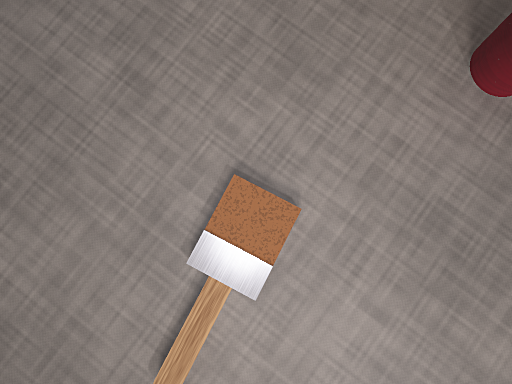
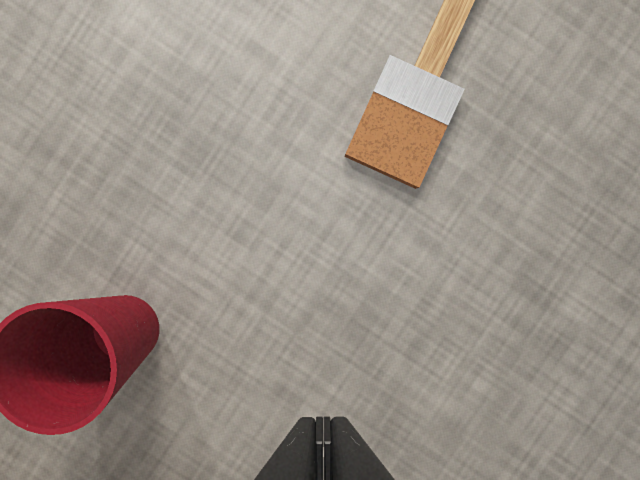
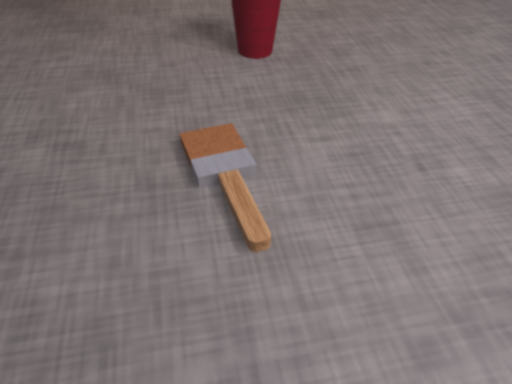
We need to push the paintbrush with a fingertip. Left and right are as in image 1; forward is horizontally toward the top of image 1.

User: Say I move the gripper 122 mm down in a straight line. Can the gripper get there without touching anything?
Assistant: Yes
